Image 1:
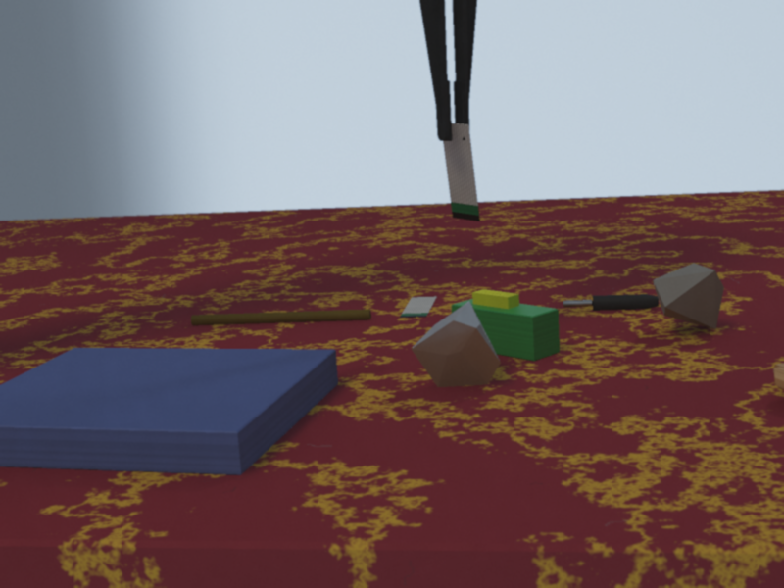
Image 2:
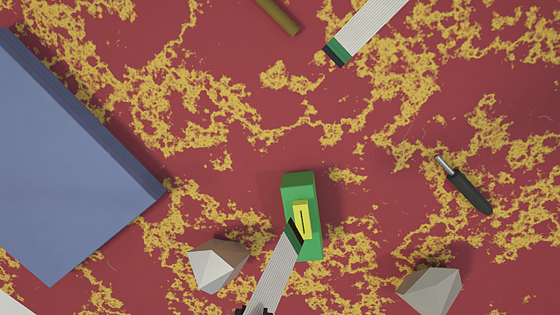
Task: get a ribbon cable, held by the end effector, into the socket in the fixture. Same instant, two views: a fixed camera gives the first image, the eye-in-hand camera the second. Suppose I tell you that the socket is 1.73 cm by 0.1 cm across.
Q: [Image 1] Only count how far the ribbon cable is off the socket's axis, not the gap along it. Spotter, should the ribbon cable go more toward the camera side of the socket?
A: Yes
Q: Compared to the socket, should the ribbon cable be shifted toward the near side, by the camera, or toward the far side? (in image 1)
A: Toward the near side, 14 mm.
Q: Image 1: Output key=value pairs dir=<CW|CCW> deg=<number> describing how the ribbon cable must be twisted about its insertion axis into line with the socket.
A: dir=CW deg=15
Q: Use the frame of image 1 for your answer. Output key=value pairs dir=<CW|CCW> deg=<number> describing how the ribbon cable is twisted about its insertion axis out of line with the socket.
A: dir=CCW deg=15
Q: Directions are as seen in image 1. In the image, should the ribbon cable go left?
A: No
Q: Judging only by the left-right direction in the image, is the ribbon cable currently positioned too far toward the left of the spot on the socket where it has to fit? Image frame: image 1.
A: Yes
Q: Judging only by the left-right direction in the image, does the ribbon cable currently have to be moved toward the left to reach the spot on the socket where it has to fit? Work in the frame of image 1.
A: No
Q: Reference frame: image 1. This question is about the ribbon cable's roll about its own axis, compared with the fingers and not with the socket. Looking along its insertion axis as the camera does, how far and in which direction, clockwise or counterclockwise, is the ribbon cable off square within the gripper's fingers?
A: It's 34° counterclockwise off square in the fingers.
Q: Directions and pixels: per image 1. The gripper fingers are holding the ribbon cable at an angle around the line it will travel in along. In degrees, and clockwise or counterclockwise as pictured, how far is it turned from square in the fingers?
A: 34 degrees, counterclockwise
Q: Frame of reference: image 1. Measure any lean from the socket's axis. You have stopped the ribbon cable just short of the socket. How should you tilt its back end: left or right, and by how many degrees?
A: Right, 3°
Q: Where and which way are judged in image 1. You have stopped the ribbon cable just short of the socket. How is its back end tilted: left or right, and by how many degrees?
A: Left, 3°
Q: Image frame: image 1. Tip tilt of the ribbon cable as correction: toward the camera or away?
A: As correction, the tip should be tilted 21° toward the camera.
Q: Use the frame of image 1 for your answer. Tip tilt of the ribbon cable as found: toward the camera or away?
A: As found, the tip is tilted 21° away from the camera.
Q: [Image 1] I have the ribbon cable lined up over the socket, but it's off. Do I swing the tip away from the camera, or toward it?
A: Toward the camera.
